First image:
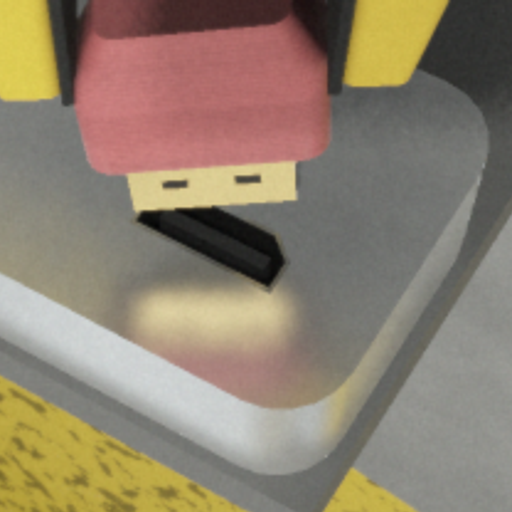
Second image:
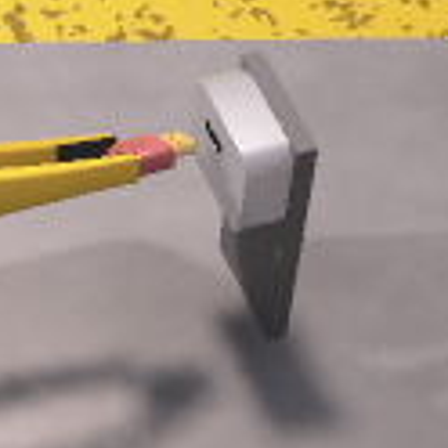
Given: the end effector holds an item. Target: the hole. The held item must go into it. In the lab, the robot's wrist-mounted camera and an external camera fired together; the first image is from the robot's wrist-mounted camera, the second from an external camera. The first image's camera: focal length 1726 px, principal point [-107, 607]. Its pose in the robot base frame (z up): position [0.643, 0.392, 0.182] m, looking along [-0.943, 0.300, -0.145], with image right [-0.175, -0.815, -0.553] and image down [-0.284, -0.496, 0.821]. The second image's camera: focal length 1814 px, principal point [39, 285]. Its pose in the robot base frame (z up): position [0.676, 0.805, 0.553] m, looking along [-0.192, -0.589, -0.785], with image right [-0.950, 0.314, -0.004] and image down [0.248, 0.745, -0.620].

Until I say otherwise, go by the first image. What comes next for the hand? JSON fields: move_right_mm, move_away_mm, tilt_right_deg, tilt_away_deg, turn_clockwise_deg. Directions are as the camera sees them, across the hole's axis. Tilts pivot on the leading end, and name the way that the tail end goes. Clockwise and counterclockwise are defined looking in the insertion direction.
{"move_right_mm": 0.0, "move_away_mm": 0.0, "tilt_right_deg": 4, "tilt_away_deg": 0, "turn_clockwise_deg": 31}
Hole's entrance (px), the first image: [214, 233]
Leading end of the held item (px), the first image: [214, 184]
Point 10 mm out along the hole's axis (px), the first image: [214, 177]
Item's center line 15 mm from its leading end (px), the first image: [202, 88]
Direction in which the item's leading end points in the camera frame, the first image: [0.24, 0.29, 0.93]
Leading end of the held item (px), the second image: [188, 142]
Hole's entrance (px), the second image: [213, 136]
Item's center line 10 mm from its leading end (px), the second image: [160, 150]
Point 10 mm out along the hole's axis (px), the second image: [185, 143]
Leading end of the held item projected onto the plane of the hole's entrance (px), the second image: [213, 136]
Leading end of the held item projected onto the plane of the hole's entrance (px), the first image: [214, 233]
